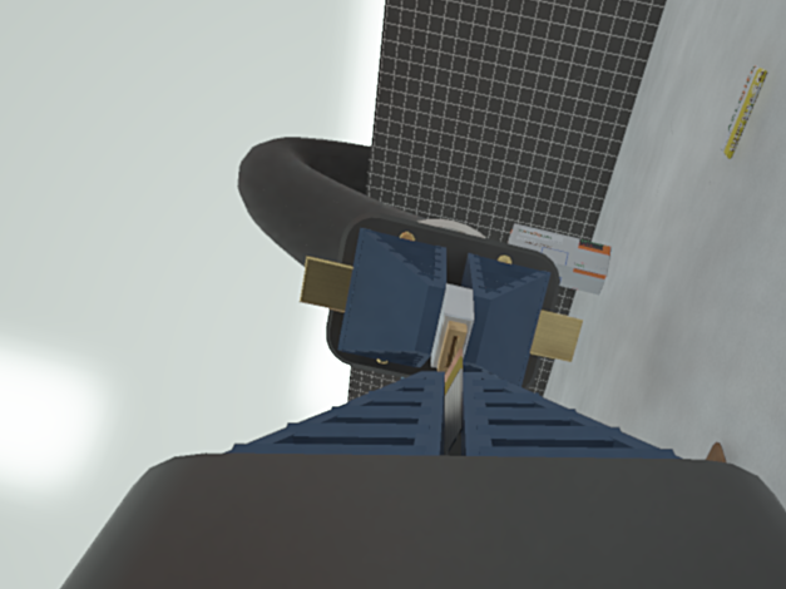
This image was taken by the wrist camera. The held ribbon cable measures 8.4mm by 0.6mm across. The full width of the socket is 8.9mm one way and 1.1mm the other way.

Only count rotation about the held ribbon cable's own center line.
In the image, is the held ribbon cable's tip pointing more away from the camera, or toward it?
Away
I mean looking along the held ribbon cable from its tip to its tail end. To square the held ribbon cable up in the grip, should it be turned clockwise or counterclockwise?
Clockwise
